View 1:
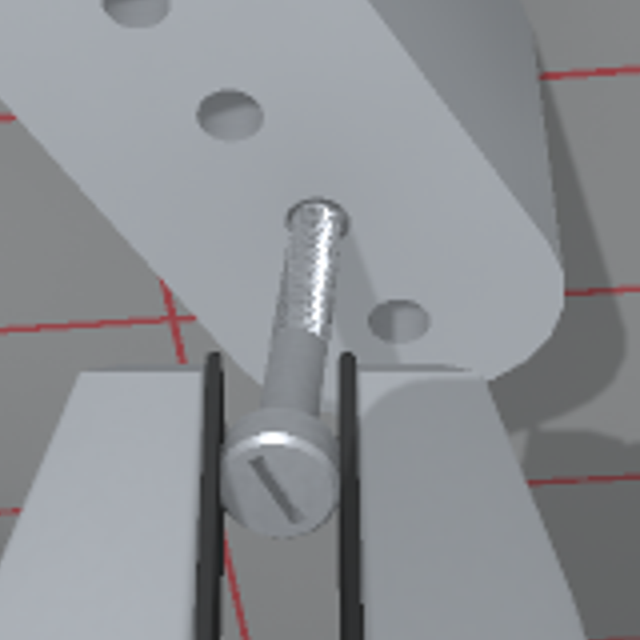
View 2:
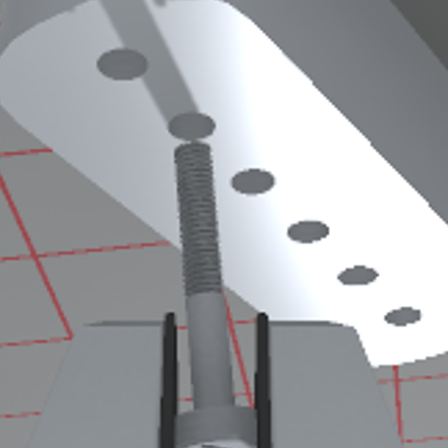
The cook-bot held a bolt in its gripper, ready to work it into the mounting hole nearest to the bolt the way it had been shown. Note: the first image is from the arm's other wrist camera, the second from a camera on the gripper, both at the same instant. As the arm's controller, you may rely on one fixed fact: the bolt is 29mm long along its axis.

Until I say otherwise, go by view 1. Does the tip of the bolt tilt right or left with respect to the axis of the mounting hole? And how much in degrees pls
right, 4 degrees
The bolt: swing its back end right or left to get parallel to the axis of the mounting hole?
right
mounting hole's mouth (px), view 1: [317, 222]
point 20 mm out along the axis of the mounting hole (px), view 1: [310, 439]
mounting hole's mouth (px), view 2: [191, 126]
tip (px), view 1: [317, 224]
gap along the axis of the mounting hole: 2 mm
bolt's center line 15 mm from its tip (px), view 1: [298, 347]
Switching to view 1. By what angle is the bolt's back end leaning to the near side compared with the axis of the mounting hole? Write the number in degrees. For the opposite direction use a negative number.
12
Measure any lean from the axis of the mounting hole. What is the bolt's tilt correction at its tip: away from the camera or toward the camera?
The tip needs 12° toward the camera.
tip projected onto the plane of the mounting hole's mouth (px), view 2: [192, 135]
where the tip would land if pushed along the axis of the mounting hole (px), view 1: [317, 208]
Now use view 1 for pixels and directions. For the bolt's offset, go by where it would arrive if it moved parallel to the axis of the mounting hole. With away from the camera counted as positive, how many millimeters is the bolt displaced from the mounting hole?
-1 mm
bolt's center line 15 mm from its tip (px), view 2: [204, 293]
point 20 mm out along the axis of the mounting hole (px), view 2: [194, 306]
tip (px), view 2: [192, 148]
